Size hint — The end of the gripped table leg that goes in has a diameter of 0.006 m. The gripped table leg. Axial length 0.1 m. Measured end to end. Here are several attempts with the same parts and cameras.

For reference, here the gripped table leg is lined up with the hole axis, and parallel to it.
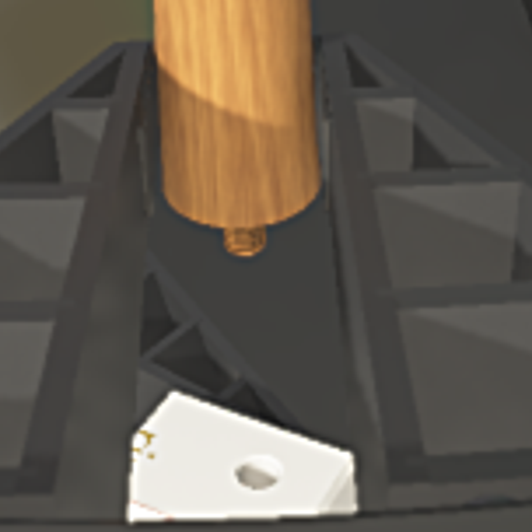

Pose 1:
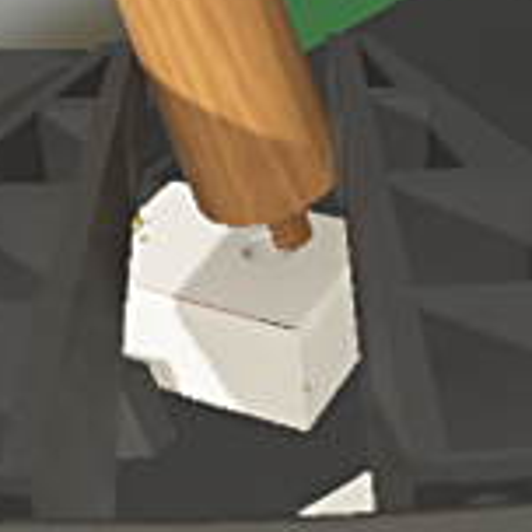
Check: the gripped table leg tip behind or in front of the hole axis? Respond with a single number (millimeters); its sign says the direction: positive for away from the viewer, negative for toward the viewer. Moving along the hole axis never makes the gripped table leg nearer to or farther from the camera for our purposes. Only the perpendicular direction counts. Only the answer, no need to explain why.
0.3

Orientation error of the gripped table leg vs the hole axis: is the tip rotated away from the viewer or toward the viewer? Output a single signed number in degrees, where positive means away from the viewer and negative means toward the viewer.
1
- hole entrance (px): (268, 247)
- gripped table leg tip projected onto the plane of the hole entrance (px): (295, 243)

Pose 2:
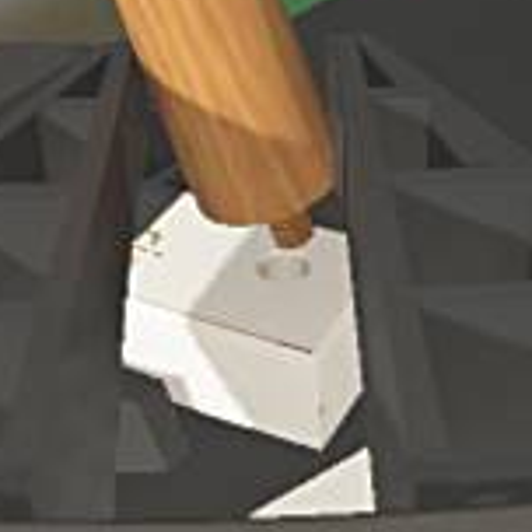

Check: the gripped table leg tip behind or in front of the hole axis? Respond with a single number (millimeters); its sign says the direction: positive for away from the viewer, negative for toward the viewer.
1.3
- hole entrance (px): (284, 265)
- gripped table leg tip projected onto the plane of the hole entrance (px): (296, 259)

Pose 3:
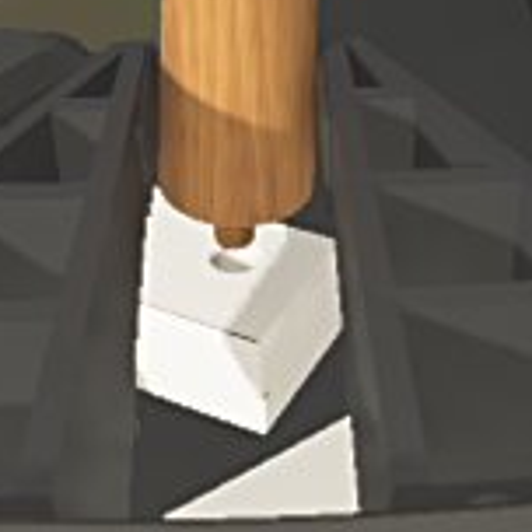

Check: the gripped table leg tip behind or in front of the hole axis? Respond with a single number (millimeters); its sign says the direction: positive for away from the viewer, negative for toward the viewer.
-4.8

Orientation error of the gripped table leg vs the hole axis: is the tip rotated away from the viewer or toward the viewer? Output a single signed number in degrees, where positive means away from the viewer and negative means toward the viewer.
3
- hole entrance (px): (235, 257)
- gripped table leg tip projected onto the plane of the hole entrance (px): (236, 277)

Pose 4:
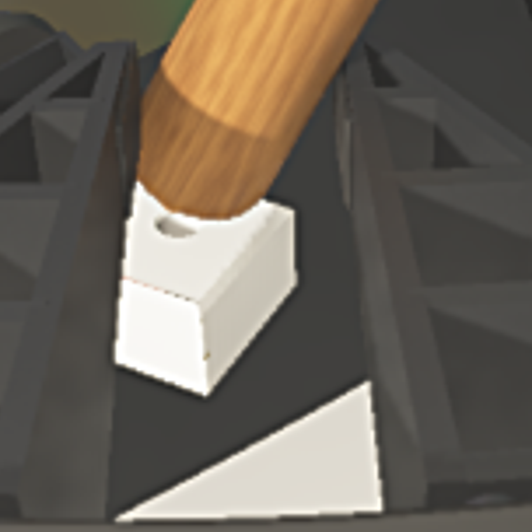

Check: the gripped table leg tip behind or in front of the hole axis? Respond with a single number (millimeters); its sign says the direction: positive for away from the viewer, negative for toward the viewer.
-3.7

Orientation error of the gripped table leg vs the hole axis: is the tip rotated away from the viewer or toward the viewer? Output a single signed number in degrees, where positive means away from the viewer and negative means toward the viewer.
22
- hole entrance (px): (180, 221)
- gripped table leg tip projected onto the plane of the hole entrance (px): (177, 236)

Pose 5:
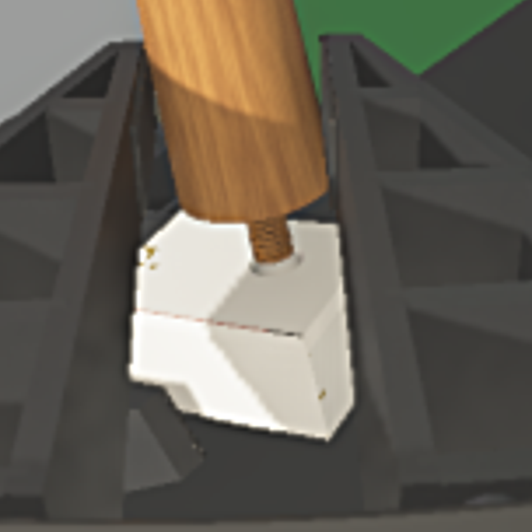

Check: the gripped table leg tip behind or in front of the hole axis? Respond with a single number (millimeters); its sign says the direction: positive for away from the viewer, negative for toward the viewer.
-1.5

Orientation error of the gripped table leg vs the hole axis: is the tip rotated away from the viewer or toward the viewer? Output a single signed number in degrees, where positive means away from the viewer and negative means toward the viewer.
-4
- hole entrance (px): (276, 260)
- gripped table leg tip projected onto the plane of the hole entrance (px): (276, 266)

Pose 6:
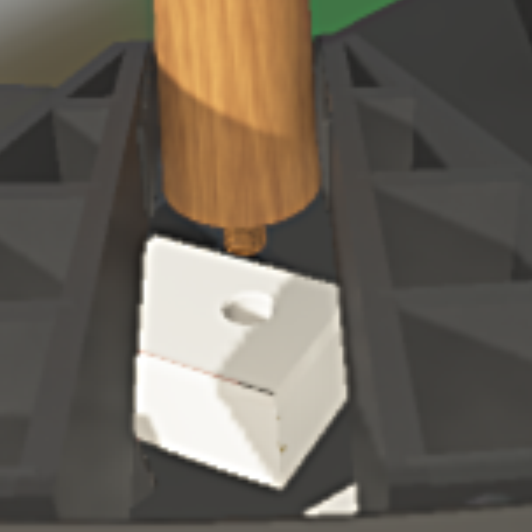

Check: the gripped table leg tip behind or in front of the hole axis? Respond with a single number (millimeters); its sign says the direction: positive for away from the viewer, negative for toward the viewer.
2.0

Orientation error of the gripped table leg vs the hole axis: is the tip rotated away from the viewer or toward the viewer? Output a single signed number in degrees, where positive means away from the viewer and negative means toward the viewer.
3
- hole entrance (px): (248, 308)
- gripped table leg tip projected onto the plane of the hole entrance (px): (249, 300)

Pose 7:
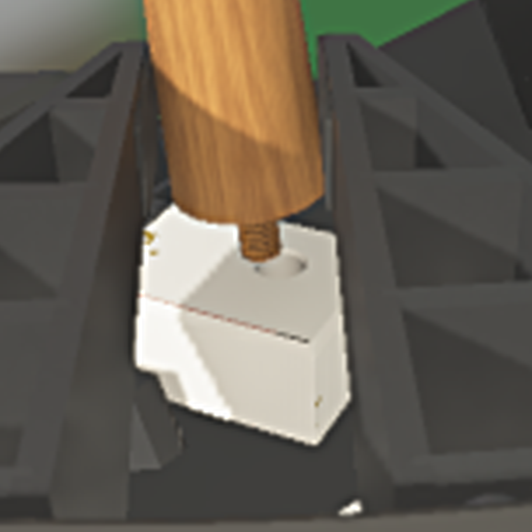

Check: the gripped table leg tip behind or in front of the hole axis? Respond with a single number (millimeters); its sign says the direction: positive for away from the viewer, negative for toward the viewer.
-1.3

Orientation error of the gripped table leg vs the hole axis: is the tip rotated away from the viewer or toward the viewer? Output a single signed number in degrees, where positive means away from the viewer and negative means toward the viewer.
-1
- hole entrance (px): (280, 263)
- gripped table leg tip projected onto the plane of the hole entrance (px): (262, 268)
